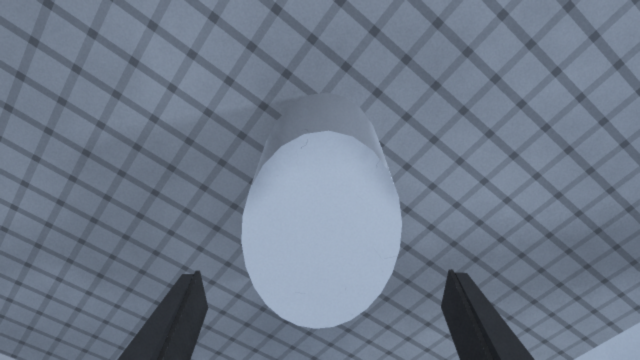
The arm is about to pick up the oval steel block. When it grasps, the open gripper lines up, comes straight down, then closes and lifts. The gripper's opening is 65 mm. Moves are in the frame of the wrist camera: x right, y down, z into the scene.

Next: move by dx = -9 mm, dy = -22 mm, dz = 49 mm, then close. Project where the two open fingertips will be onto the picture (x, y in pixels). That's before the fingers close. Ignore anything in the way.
(221, 199) and (380, 198)

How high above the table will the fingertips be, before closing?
15 mm

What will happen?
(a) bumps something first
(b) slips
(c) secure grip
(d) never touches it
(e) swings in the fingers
a

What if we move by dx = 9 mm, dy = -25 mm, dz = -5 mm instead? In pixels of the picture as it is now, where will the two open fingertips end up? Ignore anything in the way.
(233, 196) and (484, 195)
